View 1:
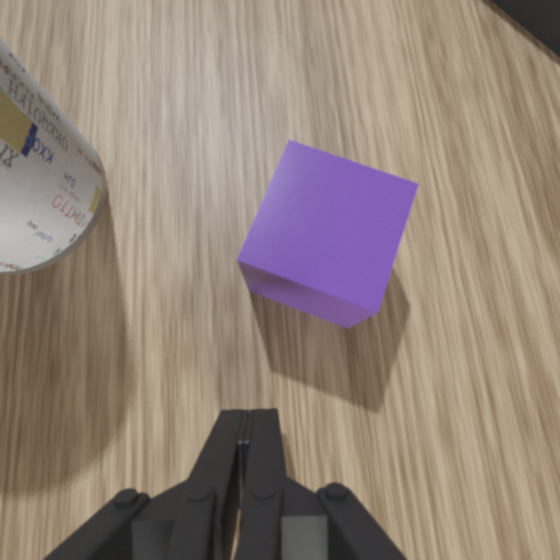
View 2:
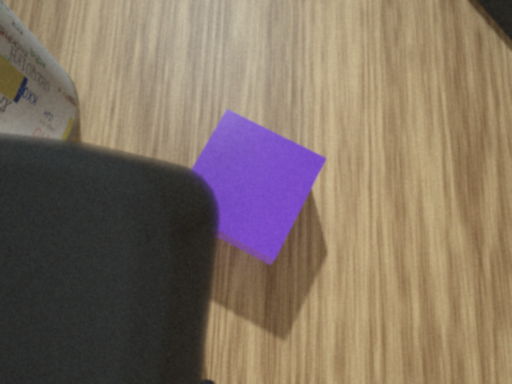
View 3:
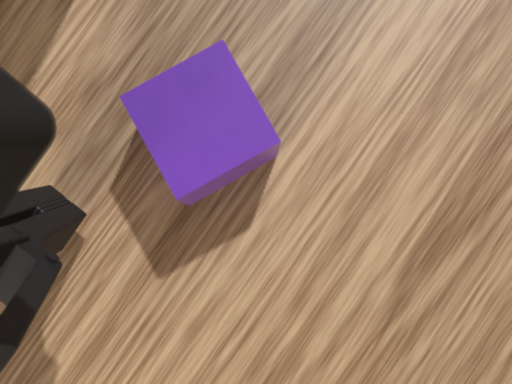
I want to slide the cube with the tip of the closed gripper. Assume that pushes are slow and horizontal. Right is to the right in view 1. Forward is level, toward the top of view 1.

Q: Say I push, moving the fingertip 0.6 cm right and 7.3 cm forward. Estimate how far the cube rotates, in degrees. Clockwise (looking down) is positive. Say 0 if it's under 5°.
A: 40

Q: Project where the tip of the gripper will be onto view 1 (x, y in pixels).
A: (269, 242)

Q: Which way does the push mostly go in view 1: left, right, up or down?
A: up

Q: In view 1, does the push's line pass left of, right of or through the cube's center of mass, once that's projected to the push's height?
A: Left of it
